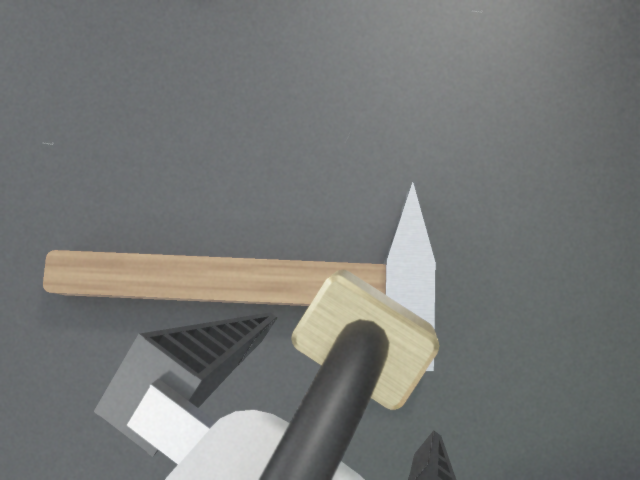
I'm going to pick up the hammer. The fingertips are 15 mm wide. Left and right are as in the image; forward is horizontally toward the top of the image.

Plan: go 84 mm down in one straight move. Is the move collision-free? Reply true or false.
true
